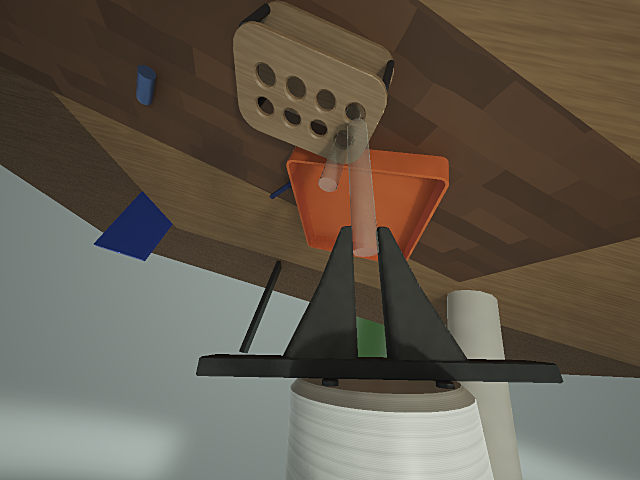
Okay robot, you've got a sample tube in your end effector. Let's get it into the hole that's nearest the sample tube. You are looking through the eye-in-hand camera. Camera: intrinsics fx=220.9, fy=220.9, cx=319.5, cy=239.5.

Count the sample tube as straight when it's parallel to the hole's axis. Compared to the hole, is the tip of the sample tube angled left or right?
Left.
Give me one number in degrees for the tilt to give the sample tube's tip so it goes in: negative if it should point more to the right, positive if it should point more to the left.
-16°
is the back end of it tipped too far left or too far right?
right
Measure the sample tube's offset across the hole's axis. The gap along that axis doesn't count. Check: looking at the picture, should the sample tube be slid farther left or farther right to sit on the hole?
Farther left
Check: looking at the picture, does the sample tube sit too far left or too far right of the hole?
Too far right
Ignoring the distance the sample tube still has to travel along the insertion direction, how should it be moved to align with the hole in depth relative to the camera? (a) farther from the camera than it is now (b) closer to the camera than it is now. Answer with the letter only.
a
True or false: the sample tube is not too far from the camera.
True
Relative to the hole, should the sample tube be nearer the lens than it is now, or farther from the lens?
Farther
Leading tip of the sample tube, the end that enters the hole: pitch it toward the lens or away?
Away
